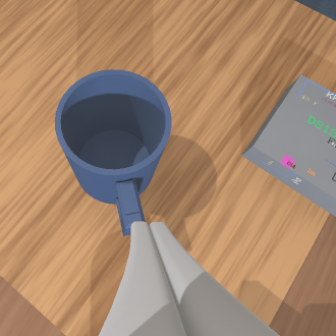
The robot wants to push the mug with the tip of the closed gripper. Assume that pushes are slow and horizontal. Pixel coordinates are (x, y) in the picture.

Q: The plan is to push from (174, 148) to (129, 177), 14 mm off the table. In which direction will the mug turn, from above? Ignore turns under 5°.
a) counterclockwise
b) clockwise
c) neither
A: b
